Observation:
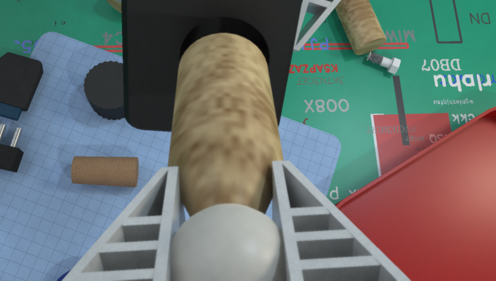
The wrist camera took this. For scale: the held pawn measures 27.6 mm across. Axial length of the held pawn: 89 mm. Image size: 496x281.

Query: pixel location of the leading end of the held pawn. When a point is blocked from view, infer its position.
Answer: (223, 73)

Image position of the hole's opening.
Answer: (224, 59)

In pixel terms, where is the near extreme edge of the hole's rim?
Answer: (223, 17)

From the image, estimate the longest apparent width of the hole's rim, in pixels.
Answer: 90 px

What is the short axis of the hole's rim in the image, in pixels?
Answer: 80 px

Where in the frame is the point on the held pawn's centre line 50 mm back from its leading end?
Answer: (226, 178)

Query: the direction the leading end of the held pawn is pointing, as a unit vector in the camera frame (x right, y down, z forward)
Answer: [-0.05, -0.59, 0.81]

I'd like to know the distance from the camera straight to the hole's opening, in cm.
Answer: 17.2 cm

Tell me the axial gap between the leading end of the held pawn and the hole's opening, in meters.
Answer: 0.009 m

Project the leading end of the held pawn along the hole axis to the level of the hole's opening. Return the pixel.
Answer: (222, 59)

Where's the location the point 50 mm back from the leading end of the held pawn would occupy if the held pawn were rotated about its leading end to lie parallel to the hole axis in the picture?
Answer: (226, 179)
